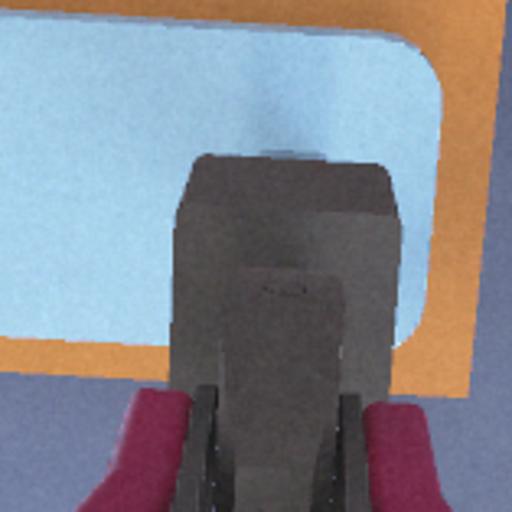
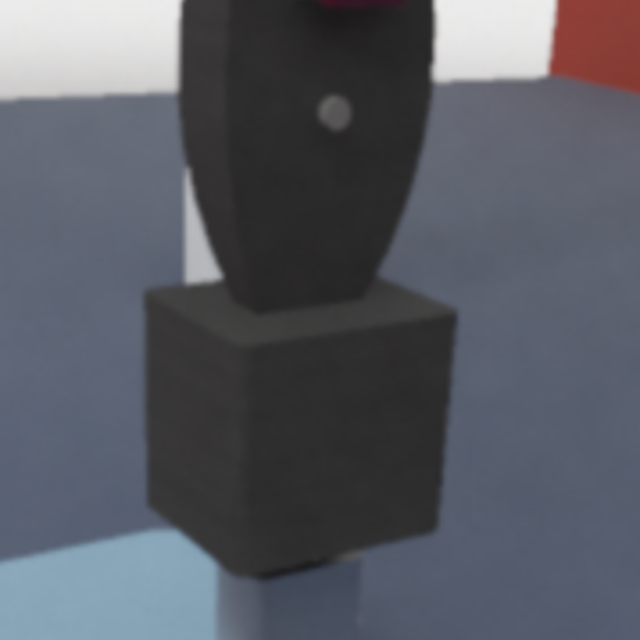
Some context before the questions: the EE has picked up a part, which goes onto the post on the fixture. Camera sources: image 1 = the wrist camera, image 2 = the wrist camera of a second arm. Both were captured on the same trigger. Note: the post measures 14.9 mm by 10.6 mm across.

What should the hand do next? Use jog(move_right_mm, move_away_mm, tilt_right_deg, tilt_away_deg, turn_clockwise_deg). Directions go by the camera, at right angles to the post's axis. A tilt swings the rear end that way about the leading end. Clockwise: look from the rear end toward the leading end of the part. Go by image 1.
jog(0.0, 0.0, 0, 0, 0)
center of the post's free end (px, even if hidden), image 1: (286, 262)
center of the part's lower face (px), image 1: (285, 271)
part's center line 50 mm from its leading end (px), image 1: (276, 432)
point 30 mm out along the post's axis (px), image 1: (281, 342)
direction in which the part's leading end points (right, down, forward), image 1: [0.01, -0.30, 0.95]
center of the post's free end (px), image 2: (289, 551)
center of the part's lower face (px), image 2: (290, 517)
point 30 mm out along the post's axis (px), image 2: (298, 292)
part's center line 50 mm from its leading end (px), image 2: (307, 46)
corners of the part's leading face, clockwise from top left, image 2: (141, 503), (336, 464), (444, 532), (235, 581)
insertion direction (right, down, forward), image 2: [-0.02, 0.89, 0.45]
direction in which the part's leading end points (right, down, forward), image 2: [-0.02, 0.89, 0.45]
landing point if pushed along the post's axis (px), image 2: (289, 551)
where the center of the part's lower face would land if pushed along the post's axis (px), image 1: (286, 262)
